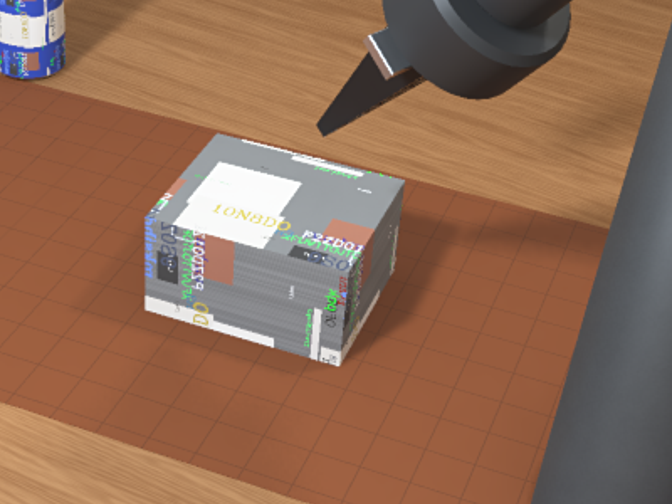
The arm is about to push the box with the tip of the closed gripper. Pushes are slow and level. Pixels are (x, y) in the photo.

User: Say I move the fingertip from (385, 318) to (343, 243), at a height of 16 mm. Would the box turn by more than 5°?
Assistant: Yes.
